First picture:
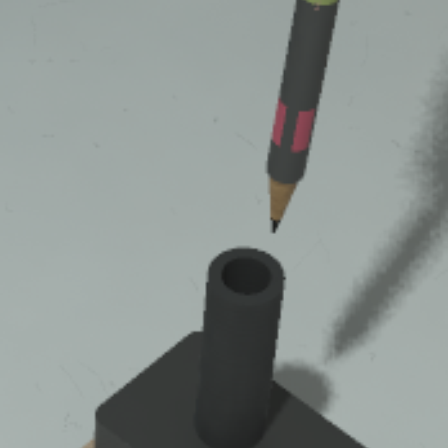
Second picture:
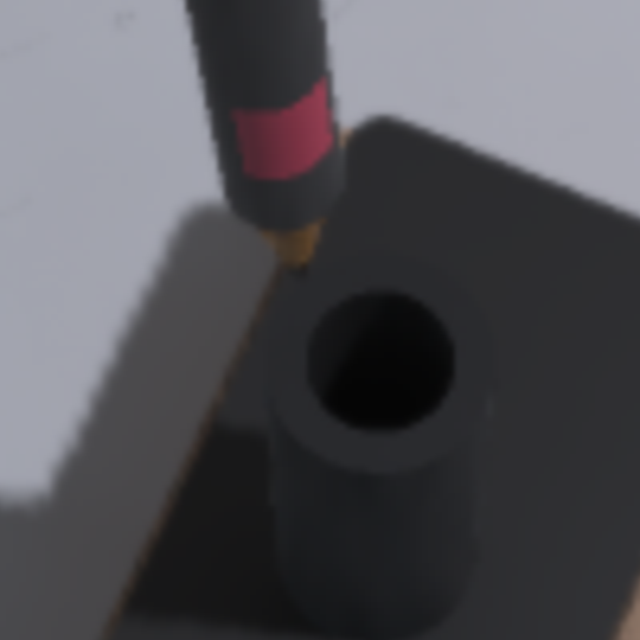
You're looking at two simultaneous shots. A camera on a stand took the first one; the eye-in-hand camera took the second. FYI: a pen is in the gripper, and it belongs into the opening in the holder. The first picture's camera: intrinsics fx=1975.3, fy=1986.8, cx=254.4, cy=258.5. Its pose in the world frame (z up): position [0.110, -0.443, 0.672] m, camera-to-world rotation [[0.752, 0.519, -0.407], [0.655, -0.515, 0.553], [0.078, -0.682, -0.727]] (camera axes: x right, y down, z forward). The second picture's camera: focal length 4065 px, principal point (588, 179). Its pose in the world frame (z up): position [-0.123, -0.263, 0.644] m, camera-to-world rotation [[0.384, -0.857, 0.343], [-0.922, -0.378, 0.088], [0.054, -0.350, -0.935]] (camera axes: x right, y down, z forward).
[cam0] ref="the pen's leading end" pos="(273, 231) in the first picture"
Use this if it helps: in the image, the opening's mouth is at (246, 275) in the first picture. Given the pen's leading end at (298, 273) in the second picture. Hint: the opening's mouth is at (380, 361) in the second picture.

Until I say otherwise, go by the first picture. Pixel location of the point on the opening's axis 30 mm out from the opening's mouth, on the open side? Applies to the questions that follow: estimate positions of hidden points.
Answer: (258, 165)
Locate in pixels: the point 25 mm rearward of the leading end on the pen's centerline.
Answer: (292, 135)
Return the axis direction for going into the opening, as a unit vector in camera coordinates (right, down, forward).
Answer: [-0.08, 0.68, 0.73]
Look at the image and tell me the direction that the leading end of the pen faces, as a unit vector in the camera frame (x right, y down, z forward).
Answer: [-0.13, 0.70, 0.70]
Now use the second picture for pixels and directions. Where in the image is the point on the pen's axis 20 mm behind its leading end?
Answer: (278, 151)
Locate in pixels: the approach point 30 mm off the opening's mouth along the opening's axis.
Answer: (383, 205)
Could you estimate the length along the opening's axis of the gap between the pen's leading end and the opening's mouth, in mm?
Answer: 8.5 mm
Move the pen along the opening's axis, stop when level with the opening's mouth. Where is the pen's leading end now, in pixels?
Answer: (299, 315)
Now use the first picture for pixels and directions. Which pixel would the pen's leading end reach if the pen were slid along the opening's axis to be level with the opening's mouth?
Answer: (270, 261)
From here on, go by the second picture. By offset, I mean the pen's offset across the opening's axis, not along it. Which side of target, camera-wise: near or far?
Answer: Far.
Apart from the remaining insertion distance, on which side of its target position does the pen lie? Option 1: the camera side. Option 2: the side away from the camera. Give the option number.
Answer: 2
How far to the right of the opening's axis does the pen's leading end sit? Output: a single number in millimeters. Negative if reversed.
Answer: -5.3
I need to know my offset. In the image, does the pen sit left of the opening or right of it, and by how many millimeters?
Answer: Left of it, 5.3 mm
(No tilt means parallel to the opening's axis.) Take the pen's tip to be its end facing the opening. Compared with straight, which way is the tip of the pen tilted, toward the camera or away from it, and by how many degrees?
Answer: Toward the camera, 2°
